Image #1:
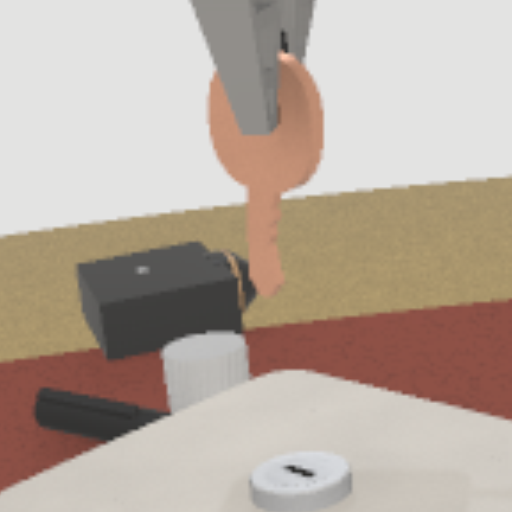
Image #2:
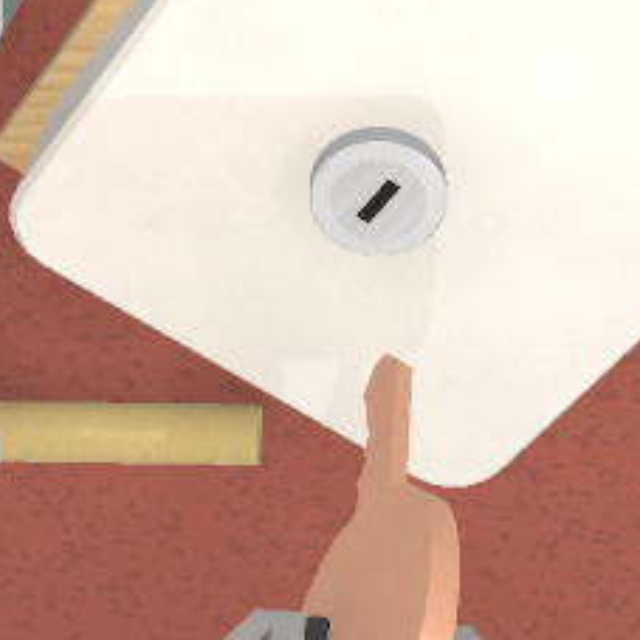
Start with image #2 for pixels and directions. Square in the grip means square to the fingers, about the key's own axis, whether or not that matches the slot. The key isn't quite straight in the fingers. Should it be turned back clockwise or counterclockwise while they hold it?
It should be turned back counterclockwise, 31 degrees.

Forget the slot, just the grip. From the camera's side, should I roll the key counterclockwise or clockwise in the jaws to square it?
counterclockwise

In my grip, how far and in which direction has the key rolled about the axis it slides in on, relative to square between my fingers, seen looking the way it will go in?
31° clockwise

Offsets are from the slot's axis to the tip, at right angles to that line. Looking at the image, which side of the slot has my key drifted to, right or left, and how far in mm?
Right, 0.9 mm

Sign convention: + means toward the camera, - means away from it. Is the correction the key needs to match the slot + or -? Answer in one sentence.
The correction is -.

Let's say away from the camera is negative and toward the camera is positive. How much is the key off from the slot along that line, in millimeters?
+2.1 mm

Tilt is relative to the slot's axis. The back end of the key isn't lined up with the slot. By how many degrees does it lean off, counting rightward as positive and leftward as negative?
-4°

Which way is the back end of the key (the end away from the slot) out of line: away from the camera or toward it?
Away from the camera

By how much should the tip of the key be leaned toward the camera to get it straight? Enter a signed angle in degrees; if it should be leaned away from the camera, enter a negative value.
-5°
